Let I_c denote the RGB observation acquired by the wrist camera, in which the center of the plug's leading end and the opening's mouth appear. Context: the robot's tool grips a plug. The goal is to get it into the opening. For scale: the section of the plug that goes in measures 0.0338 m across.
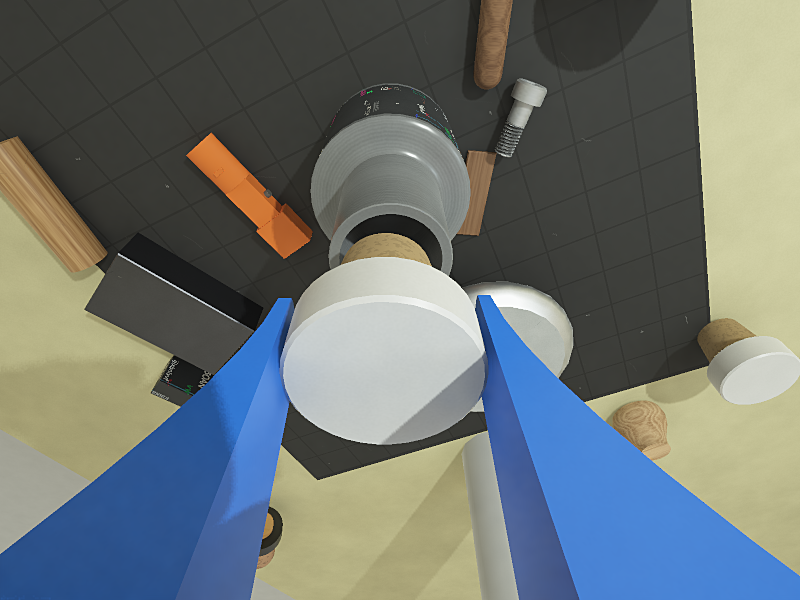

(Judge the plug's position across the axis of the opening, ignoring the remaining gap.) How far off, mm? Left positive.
1.5 mm

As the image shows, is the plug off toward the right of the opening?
No

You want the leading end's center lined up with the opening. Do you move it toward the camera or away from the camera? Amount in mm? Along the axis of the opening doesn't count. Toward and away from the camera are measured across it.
2.1 mm away

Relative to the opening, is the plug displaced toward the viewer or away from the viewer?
Toward the viewer

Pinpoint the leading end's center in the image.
[386, 273]

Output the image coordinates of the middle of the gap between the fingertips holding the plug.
[385, 319]

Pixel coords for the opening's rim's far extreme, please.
[390, 302]

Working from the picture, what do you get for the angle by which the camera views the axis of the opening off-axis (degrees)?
31

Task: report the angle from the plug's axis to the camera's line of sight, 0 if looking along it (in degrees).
33

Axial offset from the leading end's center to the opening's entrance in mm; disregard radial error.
10.5 mm

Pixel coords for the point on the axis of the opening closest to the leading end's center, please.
[391, 278]

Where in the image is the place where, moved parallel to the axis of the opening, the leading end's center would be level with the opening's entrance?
[386, 255]
